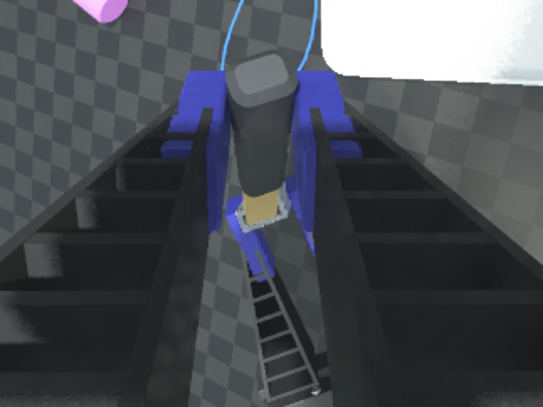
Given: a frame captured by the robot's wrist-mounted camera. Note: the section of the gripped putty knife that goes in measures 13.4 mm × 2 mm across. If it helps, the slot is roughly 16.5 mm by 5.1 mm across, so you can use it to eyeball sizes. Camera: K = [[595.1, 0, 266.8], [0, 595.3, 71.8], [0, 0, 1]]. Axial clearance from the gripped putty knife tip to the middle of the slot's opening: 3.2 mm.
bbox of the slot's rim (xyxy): [242, 202, 280, 226]
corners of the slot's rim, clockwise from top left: (242, 215), (276, 202), (280, 213), (246, 226)
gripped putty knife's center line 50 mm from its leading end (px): (261, 194)
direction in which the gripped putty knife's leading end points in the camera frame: [-0.01, 0.42, 0.91]
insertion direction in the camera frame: [0.09, 0.01, 1.00]
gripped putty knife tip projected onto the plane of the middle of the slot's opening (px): (261, 218)
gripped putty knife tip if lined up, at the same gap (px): (260, 216)

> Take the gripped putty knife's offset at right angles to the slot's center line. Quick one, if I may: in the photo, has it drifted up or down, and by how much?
Down, 1.9 mm

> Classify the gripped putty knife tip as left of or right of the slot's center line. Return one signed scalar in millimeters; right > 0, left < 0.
0.1

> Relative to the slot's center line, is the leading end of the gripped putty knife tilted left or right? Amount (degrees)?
left, 5°

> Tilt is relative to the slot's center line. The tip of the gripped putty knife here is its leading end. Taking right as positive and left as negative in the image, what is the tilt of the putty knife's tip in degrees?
-5°

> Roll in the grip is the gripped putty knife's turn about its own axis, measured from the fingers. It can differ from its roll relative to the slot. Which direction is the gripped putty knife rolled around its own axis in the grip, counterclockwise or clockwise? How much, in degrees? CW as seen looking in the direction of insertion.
counterclockwise, 19°

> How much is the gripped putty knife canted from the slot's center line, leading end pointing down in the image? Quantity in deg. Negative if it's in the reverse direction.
24

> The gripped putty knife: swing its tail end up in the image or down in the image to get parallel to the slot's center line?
down
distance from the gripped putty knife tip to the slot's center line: 1.9 mm
